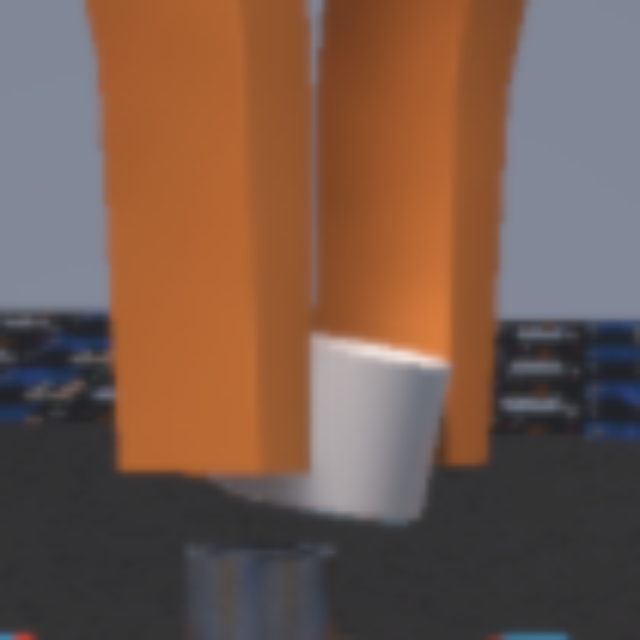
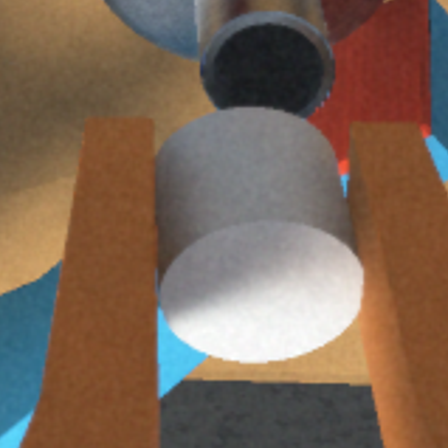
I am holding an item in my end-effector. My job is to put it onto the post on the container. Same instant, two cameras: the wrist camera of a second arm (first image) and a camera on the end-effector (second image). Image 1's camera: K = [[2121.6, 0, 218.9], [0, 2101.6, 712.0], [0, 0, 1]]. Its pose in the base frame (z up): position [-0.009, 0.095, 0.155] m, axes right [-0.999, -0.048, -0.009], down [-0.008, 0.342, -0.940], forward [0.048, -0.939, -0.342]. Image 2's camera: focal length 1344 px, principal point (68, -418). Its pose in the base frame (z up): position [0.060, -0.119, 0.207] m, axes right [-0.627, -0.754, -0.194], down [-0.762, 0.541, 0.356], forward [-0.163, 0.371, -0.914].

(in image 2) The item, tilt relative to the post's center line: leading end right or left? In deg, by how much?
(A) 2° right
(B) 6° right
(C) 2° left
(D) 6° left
C
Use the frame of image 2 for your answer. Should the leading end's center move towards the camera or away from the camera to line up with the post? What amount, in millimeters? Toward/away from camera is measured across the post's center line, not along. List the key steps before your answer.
Image 2: leading end at (243, 173), post at (267, 72)
Image 1: leading end at (312, 497), post at (259, 548)
Let g be the gap along the axis, d the offset away from image 2's camera, and s the offset to the right in image 2
s ≈ -3.3 mm
In image 2 it looks 8.0 mm out along the axis: 0.57 g + 0.82 d + 0.02 s = 8.0
In image 1 it looks 3.9 mm out along the axis: 1.0 g - 0.04 d + 0.07 s = 3.9
Solving: g = 4.4 mm, d = 6.8 mm
=> towards, 6.8 mm
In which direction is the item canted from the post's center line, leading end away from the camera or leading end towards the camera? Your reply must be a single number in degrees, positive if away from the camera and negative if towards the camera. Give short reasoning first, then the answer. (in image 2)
If it were straight, the item would be seen about 38° from end-on
It's seen about 49° from end-on
Its tail end leans 49 - 38 = 11° away from the camera, so its leading end points towards the camera
=> -11
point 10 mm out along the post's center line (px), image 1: (259, 420)
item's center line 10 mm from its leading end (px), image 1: (337, 365)
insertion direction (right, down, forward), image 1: [0.00, 0.99, 0.16]
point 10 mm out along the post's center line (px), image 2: (279, 145)
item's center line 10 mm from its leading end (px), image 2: (259, 276)
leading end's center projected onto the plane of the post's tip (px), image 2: (239, 141)
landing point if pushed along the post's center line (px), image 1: (311, 555)
